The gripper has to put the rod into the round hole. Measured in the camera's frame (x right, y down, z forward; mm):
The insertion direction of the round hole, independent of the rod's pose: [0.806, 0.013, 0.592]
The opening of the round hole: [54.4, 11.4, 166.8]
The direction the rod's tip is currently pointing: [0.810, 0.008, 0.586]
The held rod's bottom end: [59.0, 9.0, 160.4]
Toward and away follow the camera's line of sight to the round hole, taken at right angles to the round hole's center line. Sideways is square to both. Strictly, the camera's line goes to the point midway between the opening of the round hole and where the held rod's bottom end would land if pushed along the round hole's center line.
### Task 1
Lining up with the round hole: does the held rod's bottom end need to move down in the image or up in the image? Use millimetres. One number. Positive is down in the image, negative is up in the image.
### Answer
2

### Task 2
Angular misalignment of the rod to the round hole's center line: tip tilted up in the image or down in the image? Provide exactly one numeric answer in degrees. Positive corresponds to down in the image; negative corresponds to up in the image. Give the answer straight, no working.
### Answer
0

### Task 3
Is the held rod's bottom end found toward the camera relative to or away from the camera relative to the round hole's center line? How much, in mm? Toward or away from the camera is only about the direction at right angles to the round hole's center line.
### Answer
Toward, 8 mm
